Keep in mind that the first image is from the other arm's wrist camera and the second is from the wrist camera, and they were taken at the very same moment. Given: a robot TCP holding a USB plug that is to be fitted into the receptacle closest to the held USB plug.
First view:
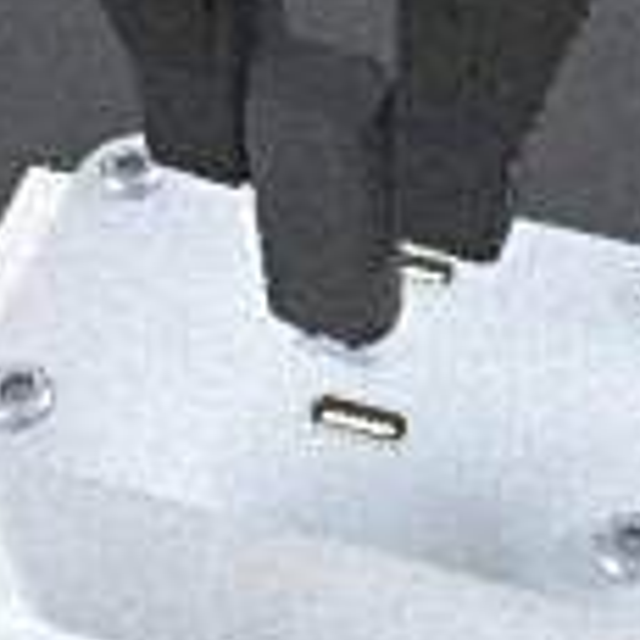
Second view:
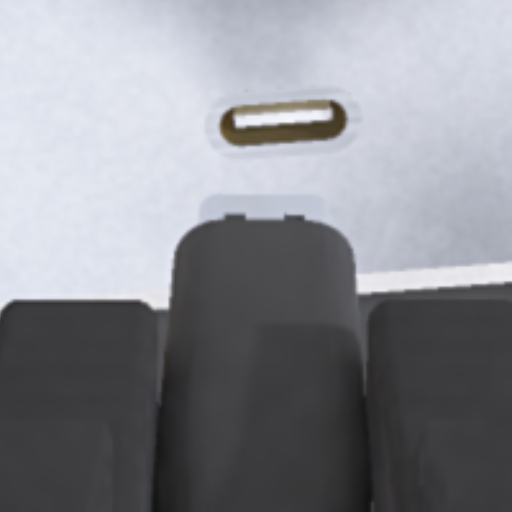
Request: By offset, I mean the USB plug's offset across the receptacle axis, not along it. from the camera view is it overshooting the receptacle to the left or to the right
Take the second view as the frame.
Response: to the left
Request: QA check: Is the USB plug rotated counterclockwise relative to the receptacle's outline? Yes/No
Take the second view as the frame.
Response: No
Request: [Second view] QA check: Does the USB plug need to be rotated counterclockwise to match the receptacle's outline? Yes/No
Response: Yes
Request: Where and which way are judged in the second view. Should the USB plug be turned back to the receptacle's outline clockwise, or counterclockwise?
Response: counterclockwise
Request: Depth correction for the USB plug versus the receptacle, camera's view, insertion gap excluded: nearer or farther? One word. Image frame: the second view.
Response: nearer
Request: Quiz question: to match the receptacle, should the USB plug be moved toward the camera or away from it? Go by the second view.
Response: Toward it
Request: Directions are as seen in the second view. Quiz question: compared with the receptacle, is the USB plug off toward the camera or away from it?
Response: Away from it
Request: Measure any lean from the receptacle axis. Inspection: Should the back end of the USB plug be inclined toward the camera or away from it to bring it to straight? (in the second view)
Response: The back end should be inclined 3° toward the camera.
